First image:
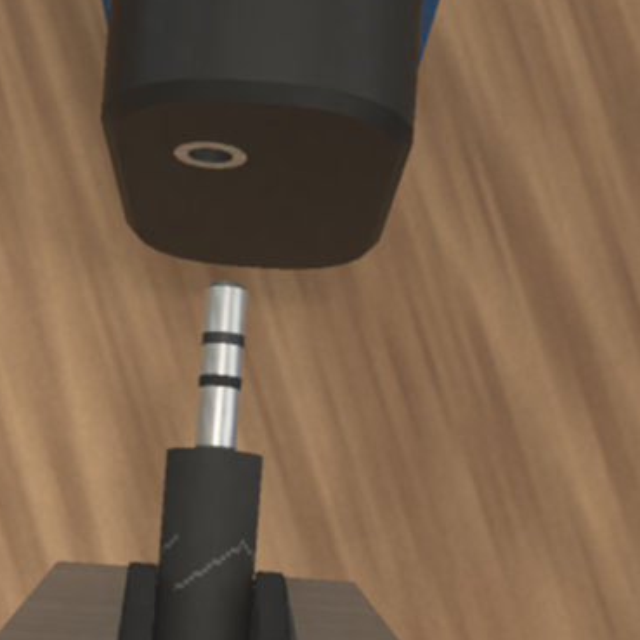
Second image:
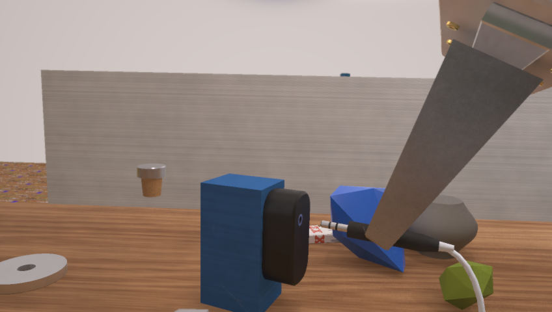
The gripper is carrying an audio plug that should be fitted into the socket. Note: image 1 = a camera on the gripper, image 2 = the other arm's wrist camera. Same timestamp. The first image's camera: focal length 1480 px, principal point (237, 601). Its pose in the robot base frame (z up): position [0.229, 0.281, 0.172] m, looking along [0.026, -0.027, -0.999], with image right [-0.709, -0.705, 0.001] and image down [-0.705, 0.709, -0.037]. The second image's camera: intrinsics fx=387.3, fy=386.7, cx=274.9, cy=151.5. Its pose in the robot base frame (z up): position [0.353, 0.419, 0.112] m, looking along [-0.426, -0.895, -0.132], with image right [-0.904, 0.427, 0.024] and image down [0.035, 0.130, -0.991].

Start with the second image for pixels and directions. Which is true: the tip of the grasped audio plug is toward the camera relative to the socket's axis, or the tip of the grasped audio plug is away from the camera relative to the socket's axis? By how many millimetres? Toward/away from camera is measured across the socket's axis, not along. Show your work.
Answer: The second image: tip at (321, 223), socket at (300, 219)
The first image: tip at (227, 284), socket at (210, 155)
Let g be the gap along the axis, d the offset away from the second image's camera, and s the offset downward in the second image
s ≈ 0.2 mm
In the second image it looks 10.6 mm out along the axis: 0.95 g + 0.32 d = 10.6
In the first image it looks 2.2 mm across the axis (right is positive): 0.96 d - 0.28 s = 2.2
Solving: g = 10.4 mm, d = 2.4 mm
Final answer: away, 2.4 mm

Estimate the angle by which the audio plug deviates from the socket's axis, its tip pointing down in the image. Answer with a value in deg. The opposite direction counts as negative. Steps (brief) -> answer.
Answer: Tip at (321, 223)
50 mm back along its center line: (427, 244)
If it were straight, that would be at (428, 240)
The difference has a component of 3.8 px down in the image
At about 2.26 px/mm, that's 3.8 / 2.26 = 1.7 mm
Its back end leans asin(1.7 / 50) = 2° that way, so its tip points up in the image
Final answer: -2

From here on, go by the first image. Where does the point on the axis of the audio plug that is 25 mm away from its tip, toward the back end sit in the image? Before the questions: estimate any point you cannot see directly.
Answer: (205, 586)

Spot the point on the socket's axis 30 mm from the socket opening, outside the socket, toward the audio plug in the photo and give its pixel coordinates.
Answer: (184, 518)

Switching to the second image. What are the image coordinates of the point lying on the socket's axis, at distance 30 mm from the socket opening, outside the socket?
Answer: (359, 229)

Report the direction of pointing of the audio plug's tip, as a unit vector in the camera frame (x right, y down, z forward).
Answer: [-0.91, -0.11, 0.40]

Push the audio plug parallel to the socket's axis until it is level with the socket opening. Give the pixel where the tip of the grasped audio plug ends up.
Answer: (301, 220)

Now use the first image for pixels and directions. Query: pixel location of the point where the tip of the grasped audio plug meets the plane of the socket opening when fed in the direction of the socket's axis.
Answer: (236, 160)
